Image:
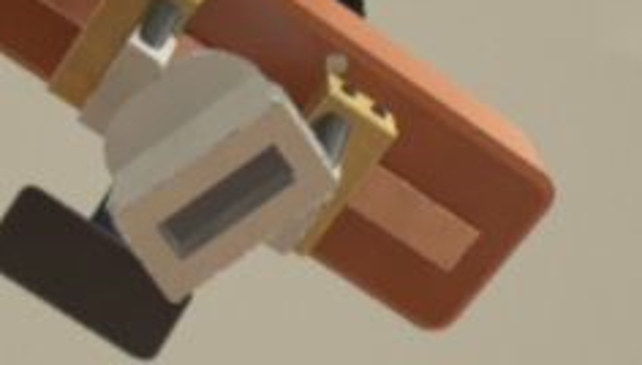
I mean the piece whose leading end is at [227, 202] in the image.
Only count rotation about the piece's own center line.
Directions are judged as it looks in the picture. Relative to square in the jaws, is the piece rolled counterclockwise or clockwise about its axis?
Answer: Clockwise
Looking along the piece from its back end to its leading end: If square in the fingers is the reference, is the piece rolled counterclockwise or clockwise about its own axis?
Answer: Counterclockwise
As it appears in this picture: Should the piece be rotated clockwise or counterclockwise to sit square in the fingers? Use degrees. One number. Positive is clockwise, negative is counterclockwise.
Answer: -21.2
